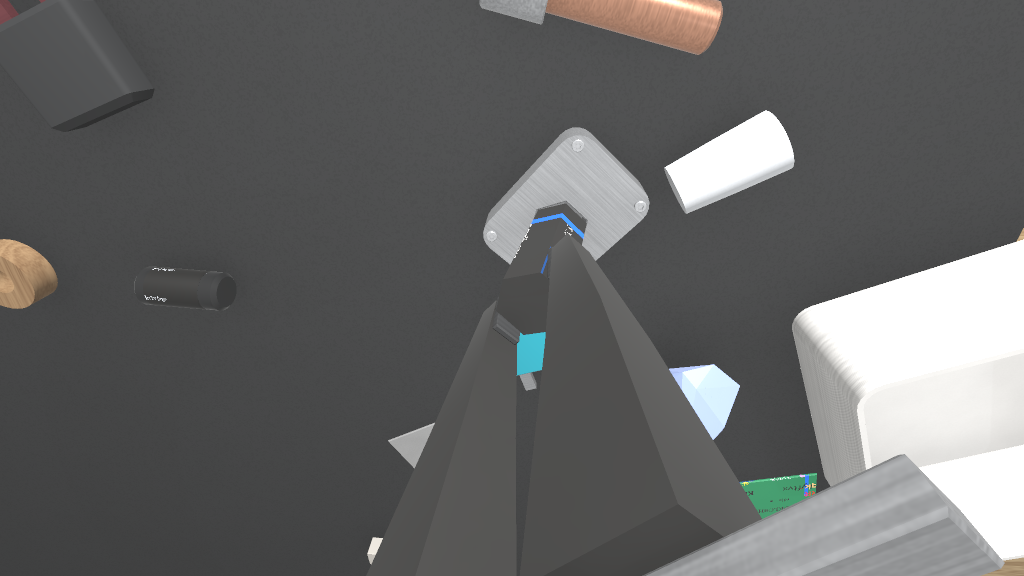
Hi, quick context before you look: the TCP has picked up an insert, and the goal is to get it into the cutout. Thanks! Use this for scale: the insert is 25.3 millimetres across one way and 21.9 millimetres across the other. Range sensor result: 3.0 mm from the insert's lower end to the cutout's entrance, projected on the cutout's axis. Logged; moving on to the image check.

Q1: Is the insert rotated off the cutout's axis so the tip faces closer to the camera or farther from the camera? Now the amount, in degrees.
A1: Farther, 1°

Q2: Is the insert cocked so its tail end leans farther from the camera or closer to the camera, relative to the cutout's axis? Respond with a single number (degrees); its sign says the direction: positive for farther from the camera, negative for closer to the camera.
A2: -1

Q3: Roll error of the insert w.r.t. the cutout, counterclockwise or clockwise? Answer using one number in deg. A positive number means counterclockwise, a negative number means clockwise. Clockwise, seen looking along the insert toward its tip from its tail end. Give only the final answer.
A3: 0

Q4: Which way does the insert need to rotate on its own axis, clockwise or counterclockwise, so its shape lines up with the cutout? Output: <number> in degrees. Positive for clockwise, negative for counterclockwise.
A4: 0

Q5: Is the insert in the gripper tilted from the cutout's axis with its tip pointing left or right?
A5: Right

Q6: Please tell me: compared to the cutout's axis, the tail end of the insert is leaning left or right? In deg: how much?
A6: Left, 9°

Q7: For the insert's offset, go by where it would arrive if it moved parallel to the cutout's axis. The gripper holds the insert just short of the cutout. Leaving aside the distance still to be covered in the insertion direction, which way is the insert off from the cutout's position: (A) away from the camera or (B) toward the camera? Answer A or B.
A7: B

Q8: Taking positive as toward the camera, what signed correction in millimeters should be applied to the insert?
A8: -1 mm

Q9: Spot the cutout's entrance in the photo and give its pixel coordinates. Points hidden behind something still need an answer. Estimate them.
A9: [558, 228]

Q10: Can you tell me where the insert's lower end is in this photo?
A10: [558, 229]

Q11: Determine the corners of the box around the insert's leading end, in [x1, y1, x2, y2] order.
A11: [532, 204, 585, 253]

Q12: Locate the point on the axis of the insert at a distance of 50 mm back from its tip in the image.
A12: [538, 285]

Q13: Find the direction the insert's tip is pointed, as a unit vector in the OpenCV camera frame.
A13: [0.21, -0.49, 0.84]

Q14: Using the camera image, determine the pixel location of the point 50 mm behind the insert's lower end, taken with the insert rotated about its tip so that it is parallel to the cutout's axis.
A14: [562, 286]

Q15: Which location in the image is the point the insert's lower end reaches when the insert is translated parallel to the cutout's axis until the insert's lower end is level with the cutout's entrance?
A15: [558, 227]
